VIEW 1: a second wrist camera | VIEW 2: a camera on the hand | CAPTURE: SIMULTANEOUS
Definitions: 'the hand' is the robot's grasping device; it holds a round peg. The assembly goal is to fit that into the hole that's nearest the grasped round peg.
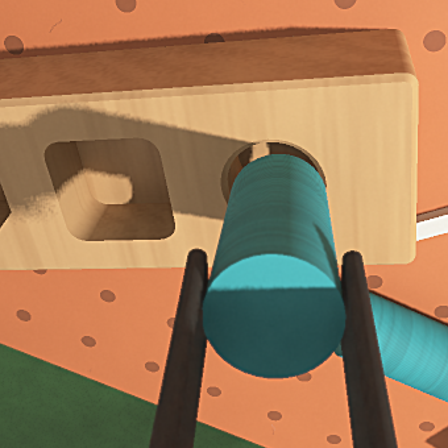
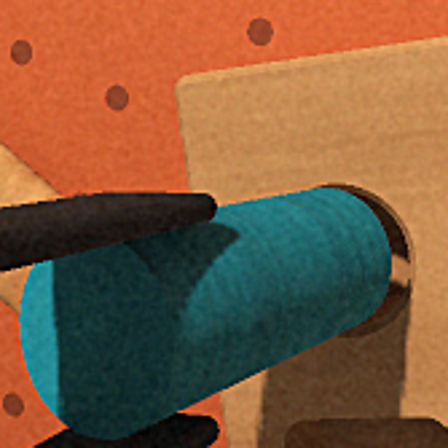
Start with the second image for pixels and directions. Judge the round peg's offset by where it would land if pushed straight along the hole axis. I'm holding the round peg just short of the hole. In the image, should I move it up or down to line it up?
down

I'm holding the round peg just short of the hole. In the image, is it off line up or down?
up

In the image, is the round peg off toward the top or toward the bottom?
Top

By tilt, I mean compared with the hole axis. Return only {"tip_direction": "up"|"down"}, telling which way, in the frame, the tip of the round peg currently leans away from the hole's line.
{"tip_direction": "down"}

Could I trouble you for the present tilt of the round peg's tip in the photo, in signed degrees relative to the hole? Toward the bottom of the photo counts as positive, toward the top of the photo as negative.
+3°

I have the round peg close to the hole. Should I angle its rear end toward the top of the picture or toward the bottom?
Bottom

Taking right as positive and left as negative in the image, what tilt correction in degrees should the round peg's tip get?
-11°
